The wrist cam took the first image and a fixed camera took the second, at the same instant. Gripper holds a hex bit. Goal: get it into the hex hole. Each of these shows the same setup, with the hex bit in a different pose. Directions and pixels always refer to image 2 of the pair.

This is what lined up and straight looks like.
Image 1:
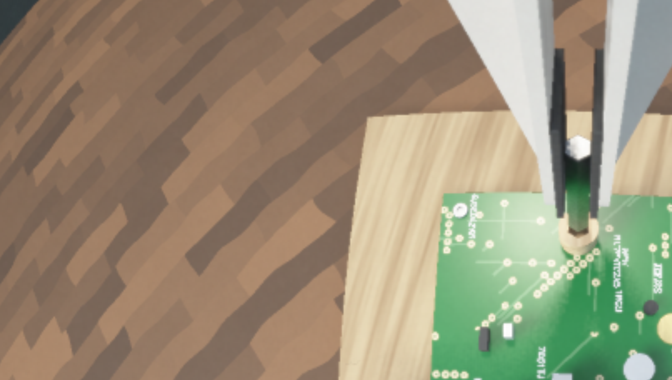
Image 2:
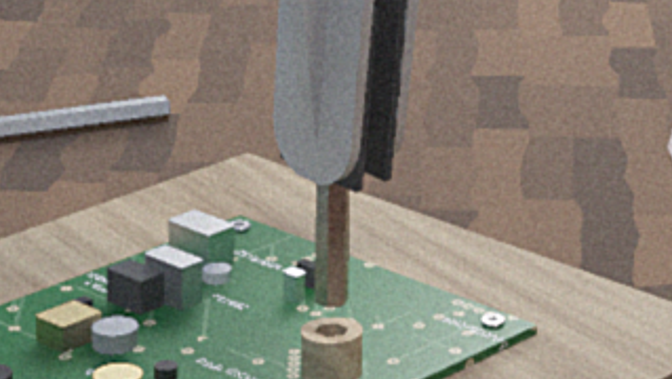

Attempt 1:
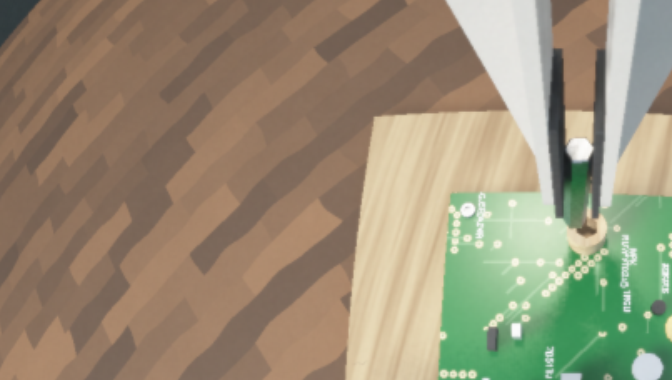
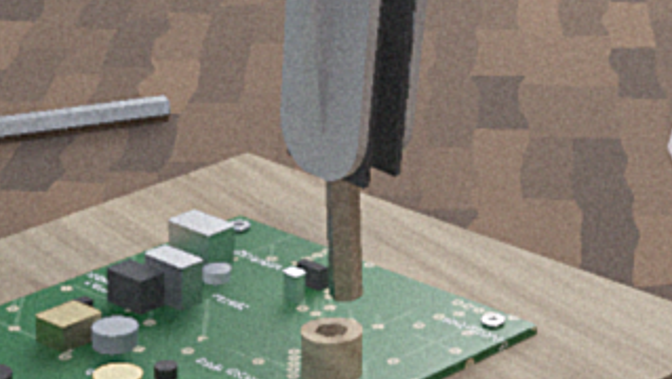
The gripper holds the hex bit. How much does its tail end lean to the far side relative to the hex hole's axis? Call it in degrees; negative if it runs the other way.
0
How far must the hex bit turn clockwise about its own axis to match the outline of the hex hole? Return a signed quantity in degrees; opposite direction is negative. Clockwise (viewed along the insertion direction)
-24
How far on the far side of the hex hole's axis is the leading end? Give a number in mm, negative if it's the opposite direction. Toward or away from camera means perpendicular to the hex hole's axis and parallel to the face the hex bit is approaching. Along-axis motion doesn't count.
1.9
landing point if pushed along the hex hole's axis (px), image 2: [345, 324]
